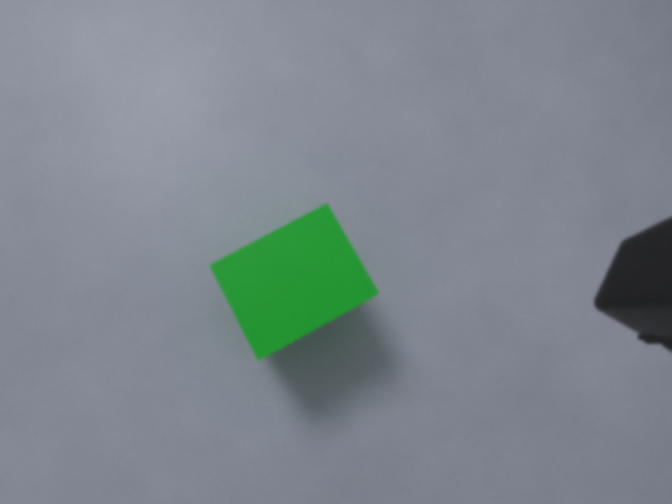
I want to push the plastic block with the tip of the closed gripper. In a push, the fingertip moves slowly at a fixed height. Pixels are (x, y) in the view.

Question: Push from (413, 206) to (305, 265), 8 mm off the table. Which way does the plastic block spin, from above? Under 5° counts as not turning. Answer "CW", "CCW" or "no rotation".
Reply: CCW
